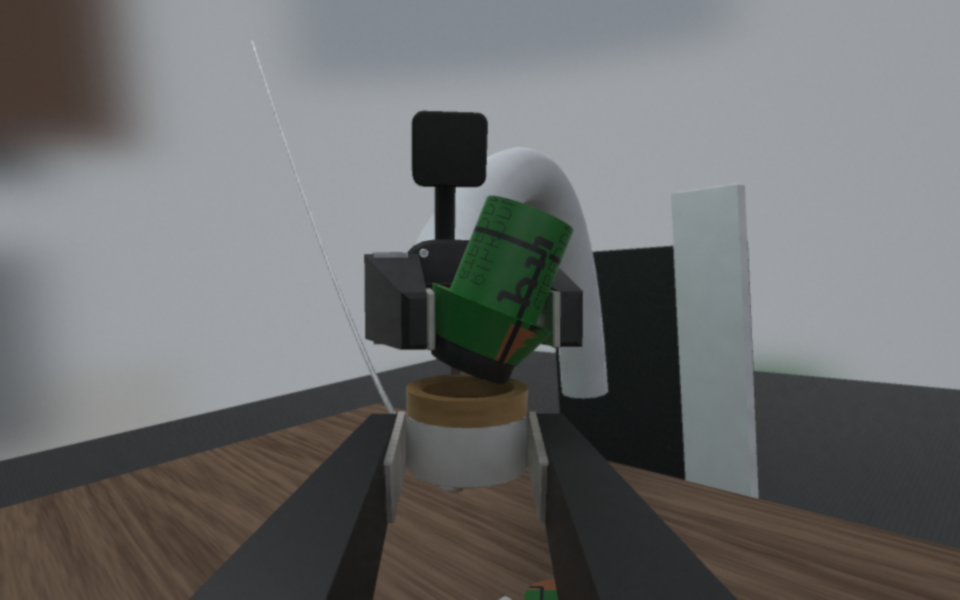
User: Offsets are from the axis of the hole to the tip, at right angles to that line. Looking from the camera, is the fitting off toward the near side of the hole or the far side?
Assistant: Far side

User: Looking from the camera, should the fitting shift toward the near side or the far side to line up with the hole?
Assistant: Near side

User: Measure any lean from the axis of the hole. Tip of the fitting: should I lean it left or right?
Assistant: Right.

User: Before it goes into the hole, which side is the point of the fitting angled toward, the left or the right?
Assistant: It's angled toward the left.

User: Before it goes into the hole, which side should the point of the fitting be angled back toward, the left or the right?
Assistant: It should be angled back toward the right.

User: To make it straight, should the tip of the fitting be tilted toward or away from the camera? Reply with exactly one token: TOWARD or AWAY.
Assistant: AWAY

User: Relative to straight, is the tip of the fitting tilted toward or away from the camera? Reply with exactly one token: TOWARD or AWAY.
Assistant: TOWARD
